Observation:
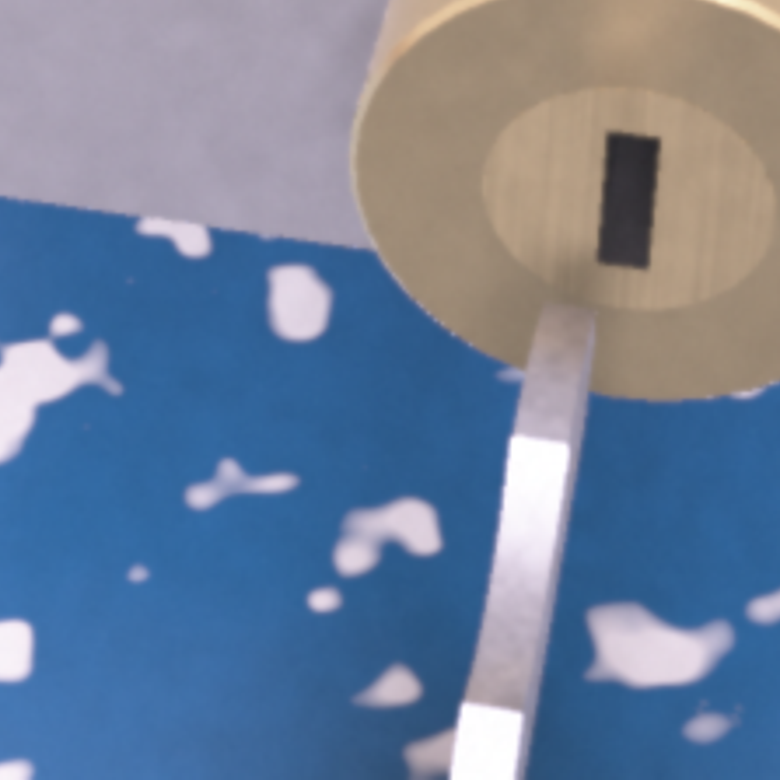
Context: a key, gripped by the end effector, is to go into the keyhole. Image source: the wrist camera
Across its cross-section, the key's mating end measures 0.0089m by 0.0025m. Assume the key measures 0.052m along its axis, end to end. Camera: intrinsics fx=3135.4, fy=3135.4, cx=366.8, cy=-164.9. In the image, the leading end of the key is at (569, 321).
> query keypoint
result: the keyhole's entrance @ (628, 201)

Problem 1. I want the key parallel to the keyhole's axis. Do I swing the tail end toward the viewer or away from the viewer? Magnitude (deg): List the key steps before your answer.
Tip at (569, 321)
20 mm back along its center line: (502, 694)
If it were straight, that would be at (504, 645)
The difference has a component of 54.7 px away from the viewer
At about 14.76 px/mm, that's 54.7 / 14.76 = 3.7 mm
Its tail end leans asin(3.7 / 20) = 11° that way, so its tip points toward the viewer
So: 11° toward
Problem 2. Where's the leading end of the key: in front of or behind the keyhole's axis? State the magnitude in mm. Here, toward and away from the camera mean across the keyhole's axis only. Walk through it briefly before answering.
Tip at (569, 321), keyhole at (628, 201)
Gap along the axis ≈ 9.0 mm
Pushed straight in, it lands at (594, 197)
Its miss has a component of 3.3 px away from the viewer
Scale that way ≈ 14.58 px/mm
Offset = 3.3 / 14.58 = 0.2 mm
So: 0.2 mm behind
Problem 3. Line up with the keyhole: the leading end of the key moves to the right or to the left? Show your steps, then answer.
Tip at (569, 321), keyhole at (628, 201)
Gap along the axis ≈ 9.0 mm
Pushed straight in, it lands at (594, 197)
Its miss has a component of 34.3 px to the left
Scale that way ≈ 19.86 px/mm
Offset = 34.3 / 19.86 = 1.7 mm
So: right
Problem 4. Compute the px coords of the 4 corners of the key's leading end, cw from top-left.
(544, 302), (595, 309), (594, 341), (543, 333)
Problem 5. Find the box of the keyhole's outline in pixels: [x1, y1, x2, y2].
[596, 129, 661, 270]
